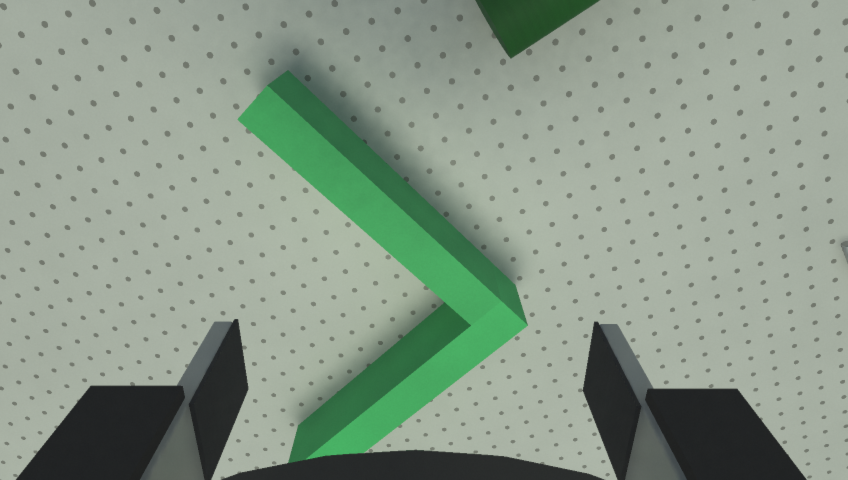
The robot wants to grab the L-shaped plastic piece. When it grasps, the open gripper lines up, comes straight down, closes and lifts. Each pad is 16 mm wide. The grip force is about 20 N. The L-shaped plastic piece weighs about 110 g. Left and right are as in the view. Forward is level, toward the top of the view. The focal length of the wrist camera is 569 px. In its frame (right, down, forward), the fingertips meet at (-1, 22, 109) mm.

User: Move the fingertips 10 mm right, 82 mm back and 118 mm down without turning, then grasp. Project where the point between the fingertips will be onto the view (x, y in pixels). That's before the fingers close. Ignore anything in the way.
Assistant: (441, 344)

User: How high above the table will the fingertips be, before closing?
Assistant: 14 mm

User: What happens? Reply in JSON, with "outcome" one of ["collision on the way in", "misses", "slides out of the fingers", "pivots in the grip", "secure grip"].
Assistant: {"outcome": "secure grip"}

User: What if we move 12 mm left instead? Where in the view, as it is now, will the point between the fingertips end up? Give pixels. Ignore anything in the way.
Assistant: (351, 356)

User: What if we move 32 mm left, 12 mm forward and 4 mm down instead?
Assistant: (246, 294)

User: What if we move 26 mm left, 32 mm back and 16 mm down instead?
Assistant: (308, 422)
